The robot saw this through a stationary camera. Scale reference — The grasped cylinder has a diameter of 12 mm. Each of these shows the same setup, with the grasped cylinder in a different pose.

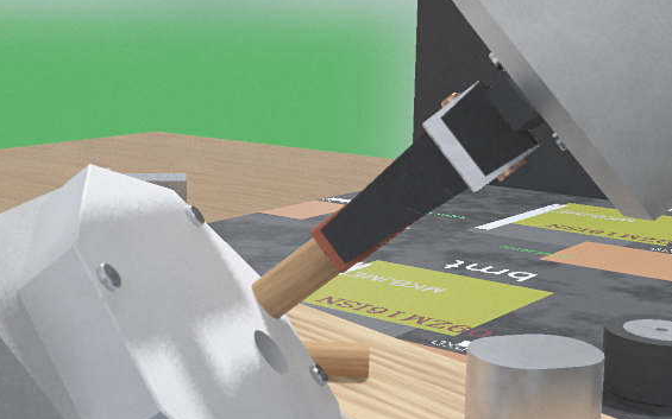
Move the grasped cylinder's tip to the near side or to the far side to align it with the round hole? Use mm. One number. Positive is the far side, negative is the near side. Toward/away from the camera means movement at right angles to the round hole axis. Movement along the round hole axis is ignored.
-21
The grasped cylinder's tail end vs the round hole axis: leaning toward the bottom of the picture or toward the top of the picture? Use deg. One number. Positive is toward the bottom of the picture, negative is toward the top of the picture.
0
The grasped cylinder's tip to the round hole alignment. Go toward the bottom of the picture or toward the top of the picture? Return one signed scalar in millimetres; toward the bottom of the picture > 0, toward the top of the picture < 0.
12
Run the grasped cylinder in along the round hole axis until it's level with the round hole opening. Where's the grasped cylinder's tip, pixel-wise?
(265, 301)
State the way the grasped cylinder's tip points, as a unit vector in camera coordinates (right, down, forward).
[-0.76, 0.60, 0.25]
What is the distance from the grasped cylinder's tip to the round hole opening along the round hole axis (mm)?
0 mm

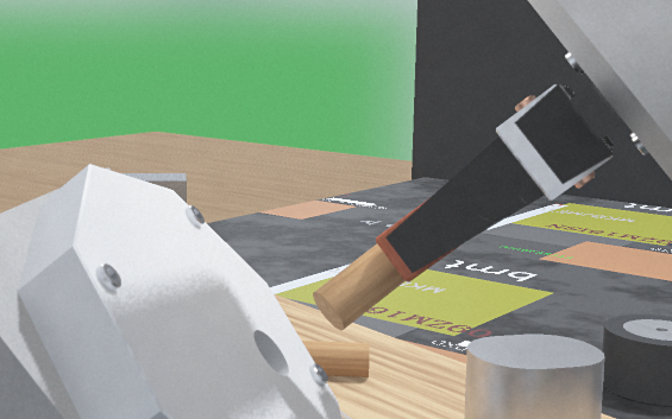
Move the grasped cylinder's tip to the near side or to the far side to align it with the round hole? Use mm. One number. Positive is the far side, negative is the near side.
-2
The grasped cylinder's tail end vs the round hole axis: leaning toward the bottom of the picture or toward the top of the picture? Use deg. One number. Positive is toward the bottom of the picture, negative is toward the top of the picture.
-2
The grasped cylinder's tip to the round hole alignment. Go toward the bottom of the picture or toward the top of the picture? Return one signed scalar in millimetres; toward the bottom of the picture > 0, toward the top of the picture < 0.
0
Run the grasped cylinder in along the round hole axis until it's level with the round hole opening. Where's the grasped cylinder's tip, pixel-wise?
(273, 351)
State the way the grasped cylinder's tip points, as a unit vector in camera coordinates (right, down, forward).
[-0.78, 0.56, -0.28]
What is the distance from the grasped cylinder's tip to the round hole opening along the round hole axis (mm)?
18 mm

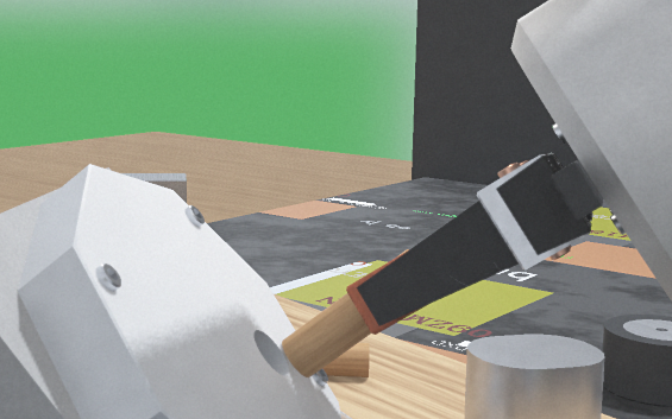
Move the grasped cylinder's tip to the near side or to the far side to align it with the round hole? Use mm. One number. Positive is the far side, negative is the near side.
-11
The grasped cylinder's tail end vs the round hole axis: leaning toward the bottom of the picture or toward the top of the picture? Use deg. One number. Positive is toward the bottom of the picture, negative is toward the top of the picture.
0
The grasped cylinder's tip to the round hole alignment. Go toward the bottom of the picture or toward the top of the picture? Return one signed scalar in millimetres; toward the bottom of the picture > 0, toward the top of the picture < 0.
-5
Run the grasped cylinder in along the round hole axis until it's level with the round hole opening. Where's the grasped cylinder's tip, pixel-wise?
(293, 360)
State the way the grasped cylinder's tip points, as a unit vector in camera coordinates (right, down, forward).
[-0.76, 0.60, 0.26]
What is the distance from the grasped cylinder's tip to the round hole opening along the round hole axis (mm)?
1 mm

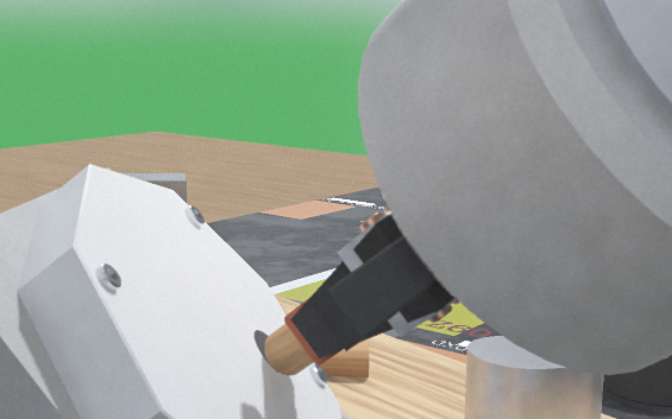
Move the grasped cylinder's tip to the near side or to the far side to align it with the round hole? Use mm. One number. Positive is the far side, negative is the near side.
1
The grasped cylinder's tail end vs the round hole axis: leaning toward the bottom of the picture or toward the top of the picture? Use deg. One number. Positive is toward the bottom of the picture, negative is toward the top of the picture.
0
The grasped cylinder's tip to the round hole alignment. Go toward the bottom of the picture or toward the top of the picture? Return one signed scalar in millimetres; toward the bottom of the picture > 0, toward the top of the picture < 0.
-2
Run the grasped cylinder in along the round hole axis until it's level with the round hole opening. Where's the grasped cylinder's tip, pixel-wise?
(274, 360)
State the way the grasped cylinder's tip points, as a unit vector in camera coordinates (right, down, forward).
[-0.49, 0.49, 0.72]
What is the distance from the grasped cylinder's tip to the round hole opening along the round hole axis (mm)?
3 mm

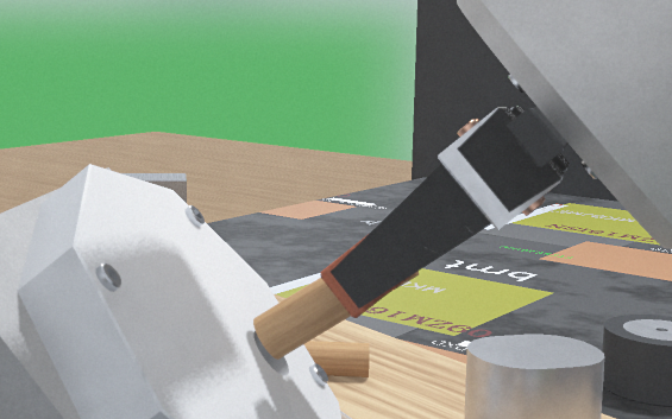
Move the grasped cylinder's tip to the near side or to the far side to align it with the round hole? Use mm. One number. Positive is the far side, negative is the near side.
4
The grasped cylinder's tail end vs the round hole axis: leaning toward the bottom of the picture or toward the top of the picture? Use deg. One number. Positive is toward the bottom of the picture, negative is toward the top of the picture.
5
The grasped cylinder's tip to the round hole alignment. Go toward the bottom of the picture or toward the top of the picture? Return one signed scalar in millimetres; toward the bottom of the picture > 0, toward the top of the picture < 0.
4
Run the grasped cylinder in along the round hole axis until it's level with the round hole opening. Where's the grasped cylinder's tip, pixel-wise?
(259, 344)
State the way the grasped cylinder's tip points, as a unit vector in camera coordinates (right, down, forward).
[-0.81, 0.53, 0.23]
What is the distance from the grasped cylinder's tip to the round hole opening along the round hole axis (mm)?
3 mm

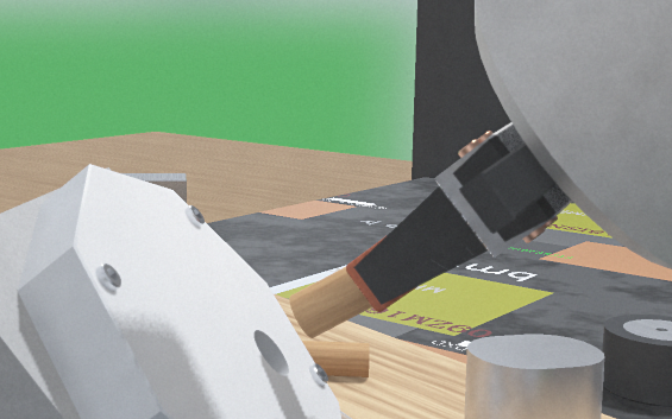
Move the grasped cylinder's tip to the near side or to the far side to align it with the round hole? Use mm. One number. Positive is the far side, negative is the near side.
0
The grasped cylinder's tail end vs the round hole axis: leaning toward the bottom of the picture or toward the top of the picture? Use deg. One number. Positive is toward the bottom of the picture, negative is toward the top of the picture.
8
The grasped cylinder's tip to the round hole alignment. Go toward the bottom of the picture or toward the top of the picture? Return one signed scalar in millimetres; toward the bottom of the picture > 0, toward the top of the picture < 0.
3
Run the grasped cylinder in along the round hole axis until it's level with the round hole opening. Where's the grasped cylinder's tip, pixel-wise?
(265, 343)
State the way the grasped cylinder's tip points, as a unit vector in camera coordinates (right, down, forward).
[-0.83, 0.48, 0.27]
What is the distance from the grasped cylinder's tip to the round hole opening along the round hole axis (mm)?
12 mm

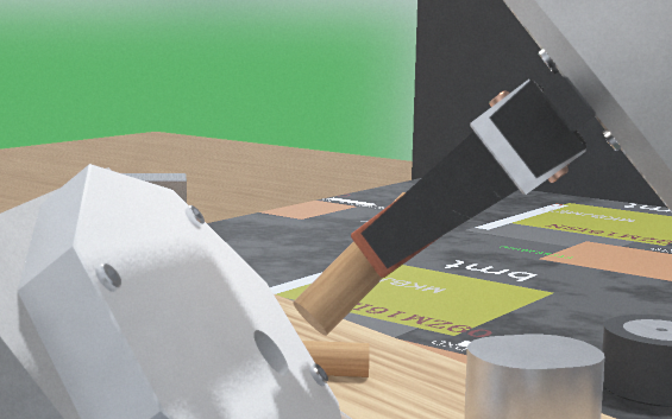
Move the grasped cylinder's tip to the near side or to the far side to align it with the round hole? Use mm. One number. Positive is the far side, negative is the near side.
-3
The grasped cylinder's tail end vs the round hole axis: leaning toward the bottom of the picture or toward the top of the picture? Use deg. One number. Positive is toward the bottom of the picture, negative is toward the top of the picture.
-9
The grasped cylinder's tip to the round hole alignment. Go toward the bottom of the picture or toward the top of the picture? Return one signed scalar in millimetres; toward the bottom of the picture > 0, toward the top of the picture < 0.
1
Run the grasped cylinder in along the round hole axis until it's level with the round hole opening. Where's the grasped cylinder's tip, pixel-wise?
(271, 346)
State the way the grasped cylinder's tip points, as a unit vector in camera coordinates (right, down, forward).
[-0.71, 0.67, -0.22]
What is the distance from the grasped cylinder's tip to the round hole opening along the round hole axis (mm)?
13 mm
